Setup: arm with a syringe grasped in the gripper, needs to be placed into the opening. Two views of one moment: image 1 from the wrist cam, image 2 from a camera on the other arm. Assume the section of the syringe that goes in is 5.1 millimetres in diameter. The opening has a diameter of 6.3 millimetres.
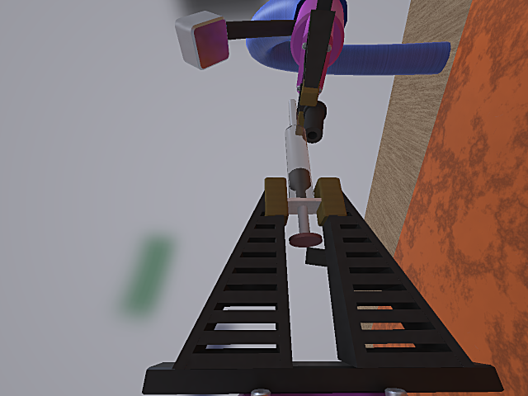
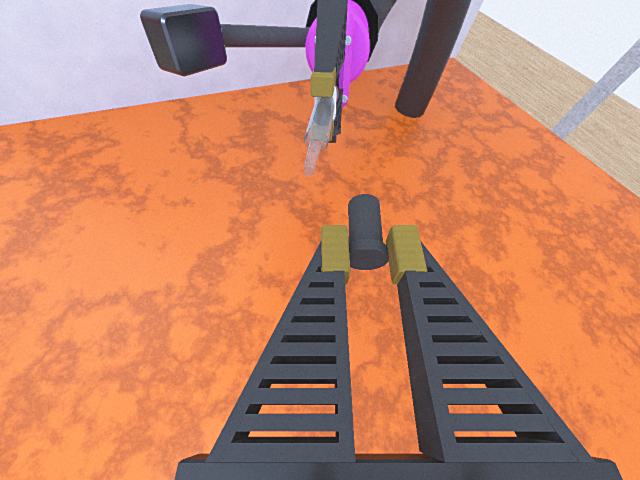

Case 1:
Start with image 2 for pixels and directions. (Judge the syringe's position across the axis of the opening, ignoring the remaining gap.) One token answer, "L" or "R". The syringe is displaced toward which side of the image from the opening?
L
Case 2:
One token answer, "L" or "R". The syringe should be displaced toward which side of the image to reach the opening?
R
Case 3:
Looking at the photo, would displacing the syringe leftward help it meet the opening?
No
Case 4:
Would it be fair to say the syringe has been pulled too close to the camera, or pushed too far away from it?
pulled
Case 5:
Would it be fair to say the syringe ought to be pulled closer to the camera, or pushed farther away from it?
pushed
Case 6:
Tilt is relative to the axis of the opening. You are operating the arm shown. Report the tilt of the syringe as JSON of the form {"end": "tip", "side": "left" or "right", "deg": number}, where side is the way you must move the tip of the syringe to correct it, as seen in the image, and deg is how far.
{"end": "tip", "side": "right", "deg": 3}
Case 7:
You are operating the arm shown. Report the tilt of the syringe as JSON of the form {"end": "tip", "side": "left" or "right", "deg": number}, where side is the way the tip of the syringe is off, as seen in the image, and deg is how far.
{"end": "tip", "side": "left", "deg": 3}
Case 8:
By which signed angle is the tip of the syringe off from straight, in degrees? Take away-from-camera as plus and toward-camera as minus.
-11°
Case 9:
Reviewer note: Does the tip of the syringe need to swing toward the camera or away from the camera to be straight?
The tip needs to swing 11° away from the camera.
